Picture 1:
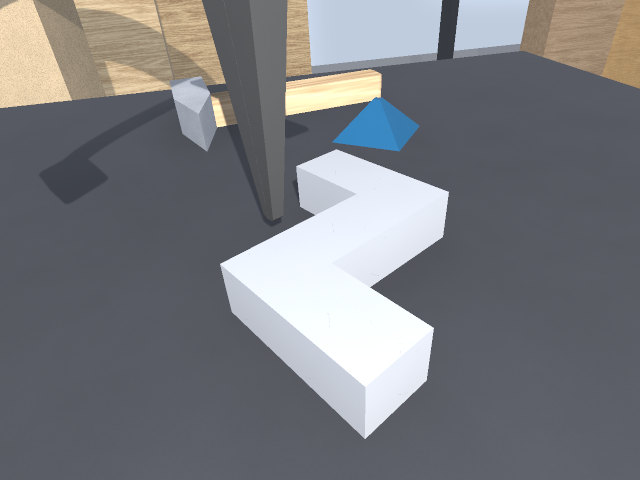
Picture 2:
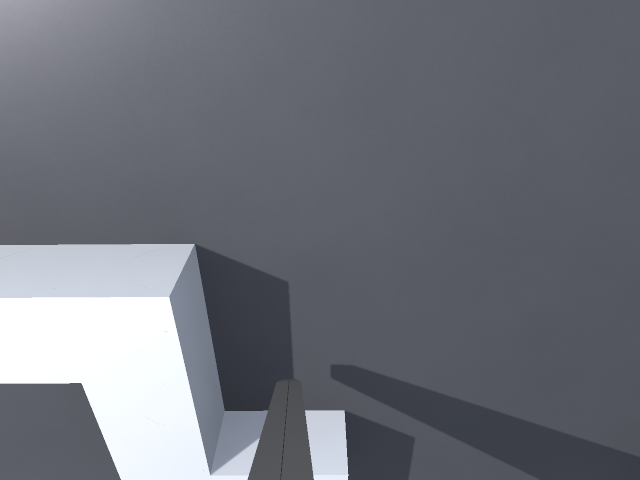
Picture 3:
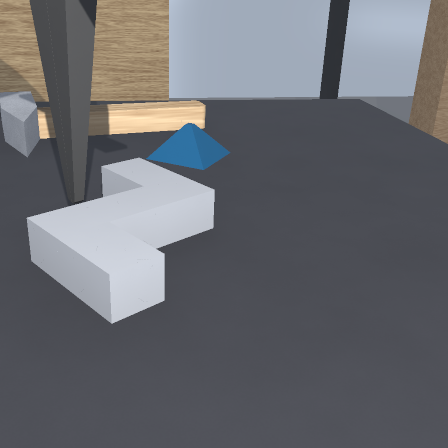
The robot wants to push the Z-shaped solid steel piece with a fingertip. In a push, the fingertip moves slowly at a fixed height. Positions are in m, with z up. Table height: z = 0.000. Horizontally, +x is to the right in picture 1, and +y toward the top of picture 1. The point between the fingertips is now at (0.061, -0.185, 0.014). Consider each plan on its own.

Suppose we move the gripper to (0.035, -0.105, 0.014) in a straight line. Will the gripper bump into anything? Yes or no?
No

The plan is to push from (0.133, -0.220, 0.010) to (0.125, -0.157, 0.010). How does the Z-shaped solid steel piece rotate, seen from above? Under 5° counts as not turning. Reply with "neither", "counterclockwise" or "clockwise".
counterclockwise

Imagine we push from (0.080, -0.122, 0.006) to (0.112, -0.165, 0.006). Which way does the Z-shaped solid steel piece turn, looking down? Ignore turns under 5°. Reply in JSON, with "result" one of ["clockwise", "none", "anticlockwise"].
{"result": "clockwise"}

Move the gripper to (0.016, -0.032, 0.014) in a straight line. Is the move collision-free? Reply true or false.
true

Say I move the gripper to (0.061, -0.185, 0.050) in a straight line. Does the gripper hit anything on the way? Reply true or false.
false

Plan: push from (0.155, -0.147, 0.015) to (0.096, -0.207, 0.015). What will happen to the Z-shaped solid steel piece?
It slides along with almost no turn.

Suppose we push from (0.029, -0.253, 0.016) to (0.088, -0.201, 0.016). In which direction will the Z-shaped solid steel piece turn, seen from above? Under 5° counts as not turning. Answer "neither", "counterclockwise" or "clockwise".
clockwise

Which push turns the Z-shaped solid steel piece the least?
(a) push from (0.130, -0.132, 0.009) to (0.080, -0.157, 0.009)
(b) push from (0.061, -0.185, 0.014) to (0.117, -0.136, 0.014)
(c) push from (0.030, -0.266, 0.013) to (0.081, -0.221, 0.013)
(c)

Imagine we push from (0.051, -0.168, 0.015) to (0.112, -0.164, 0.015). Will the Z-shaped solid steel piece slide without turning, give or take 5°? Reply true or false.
false

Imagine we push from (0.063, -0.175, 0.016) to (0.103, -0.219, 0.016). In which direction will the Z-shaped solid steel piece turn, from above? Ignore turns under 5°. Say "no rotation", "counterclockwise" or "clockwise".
no rotation

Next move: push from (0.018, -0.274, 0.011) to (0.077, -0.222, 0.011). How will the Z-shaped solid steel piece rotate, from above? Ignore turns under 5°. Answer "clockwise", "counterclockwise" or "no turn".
no turn

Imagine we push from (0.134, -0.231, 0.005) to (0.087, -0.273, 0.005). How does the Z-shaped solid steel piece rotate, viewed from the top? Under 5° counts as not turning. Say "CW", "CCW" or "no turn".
CW

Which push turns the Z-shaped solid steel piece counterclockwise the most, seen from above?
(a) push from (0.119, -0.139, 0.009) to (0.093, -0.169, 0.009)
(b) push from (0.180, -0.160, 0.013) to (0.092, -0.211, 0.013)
(a)

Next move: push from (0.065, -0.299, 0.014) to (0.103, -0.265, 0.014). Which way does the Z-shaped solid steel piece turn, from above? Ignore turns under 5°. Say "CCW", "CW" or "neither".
CCW

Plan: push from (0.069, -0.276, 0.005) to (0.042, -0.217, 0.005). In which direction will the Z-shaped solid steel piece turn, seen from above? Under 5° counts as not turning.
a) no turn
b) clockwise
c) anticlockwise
b

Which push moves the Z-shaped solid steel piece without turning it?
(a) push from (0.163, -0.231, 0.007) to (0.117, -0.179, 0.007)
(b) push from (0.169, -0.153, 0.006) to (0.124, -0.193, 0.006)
(b)
